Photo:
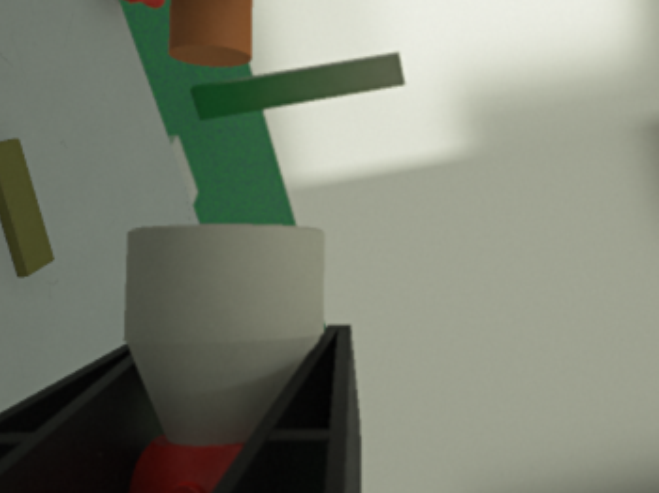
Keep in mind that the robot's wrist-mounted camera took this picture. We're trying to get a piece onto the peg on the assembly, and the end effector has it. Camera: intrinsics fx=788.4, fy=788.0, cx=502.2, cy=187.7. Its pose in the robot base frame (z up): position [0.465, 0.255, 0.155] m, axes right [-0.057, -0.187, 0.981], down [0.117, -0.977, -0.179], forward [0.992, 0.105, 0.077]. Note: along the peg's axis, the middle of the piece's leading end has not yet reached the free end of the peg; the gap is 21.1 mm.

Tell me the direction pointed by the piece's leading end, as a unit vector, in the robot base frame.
[0.00, 0.99, 0.17]

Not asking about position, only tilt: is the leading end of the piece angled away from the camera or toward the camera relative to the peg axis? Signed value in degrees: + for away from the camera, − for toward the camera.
0

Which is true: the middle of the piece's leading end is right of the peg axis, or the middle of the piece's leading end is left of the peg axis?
Right

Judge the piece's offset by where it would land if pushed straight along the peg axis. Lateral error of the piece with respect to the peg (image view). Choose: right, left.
Right

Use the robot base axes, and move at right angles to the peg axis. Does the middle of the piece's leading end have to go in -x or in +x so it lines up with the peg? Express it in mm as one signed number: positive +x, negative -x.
+3

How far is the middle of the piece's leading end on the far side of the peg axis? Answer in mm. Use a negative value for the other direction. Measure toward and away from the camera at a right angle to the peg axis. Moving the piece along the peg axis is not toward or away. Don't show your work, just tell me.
-4

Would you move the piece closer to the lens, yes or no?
No

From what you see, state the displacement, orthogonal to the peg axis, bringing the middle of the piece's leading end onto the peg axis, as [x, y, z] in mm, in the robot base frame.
[3.2, 0.6, -3.5]

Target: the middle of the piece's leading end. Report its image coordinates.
[229, 230]

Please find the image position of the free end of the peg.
[210, 56]

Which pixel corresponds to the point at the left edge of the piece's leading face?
[128, 230]

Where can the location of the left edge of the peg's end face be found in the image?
[168, 53]

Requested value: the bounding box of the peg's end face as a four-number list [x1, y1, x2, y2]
[168, 44, 251, 66]

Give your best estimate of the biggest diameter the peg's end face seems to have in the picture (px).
83 px

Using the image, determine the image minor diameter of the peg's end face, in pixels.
21 px

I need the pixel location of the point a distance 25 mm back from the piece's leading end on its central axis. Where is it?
[225, 459]

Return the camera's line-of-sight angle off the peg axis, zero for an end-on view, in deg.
74°

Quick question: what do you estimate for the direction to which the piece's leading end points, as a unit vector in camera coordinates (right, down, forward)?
[-0.02, -0.99, 0.12]

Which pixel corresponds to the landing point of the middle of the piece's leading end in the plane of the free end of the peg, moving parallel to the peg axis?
[233, 48]

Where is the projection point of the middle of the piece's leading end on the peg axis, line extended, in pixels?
[206, 233]
